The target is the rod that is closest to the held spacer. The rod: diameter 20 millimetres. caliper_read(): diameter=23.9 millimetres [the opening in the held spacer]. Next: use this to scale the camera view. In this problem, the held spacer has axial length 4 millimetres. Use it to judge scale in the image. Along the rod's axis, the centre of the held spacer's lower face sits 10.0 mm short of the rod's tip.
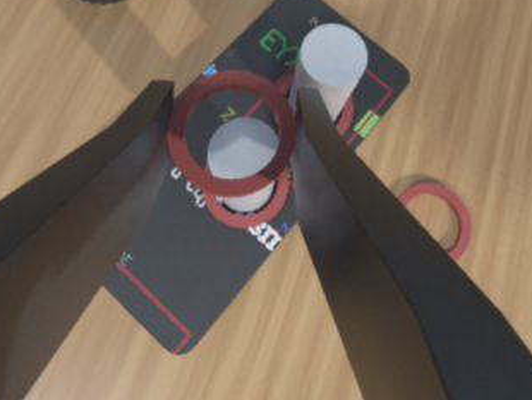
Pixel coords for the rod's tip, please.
(244, 153)
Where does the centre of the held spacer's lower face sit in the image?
(233, 134)
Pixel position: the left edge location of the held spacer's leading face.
(169, 132)
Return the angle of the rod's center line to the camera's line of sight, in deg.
11
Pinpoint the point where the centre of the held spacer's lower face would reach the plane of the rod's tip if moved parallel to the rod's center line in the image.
(234, 142)
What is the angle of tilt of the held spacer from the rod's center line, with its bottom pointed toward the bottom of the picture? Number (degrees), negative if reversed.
0
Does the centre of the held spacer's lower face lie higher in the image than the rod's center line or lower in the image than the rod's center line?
higher
